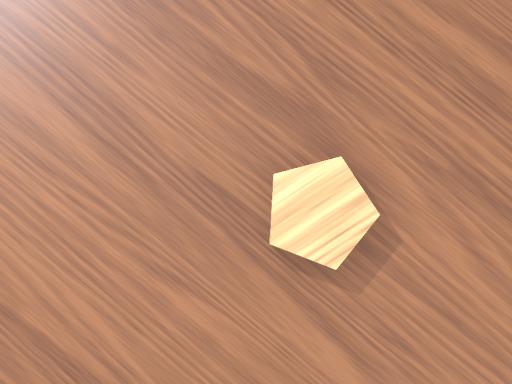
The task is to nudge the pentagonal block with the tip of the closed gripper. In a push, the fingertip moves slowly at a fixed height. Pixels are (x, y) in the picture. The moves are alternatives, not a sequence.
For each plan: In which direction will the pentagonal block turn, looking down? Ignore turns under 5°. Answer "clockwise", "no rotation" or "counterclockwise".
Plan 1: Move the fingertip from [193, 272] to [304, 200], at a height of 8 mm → clockwise
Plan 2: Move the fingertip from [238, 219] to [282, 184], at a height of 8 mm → clockwise
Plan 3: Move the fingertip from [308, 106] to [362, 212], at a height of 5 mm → clockwise
